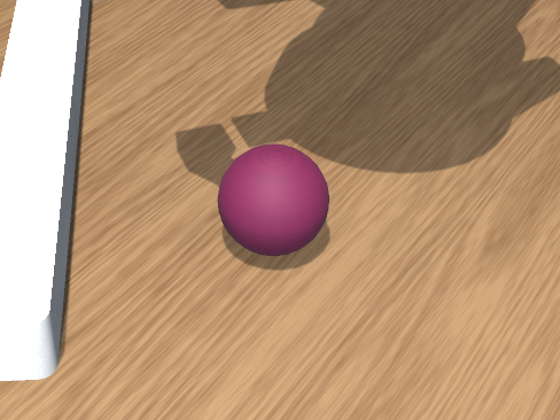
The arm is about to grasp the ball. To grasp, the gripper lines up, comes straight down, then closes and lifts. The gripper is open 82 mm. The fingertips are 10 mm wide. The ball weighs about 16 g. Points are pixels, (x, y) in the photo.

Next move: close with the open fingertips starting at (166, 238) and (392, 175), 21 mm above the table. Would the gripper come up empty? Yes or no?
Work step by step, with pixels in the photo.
Way in: clear.
The fingers overlap it by 16 mm from their tips.
Width at the pads: 35 mm
Once gripped, the pads press on it about 15° from head-on.
Weight: about 16 g
Center of mass: (273, 200), 7 mm horizontally from the middle of where it's gripped
The pads can hold that.
Answer: No
